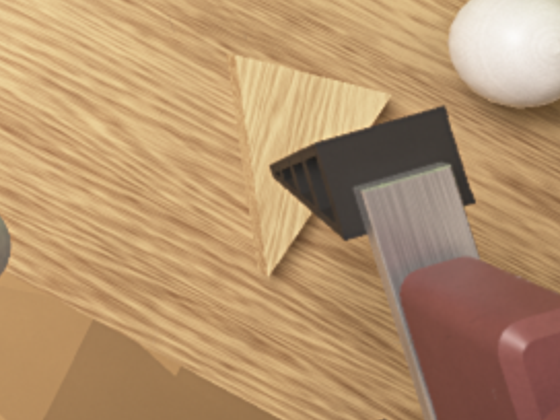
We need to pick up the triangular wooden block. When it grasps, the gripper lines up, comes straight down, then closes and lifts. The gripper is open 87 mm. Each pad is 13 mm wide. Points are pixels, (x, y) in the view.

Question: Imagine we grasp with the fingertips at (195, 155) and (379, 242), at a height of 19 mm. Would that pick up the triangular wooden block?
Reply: No
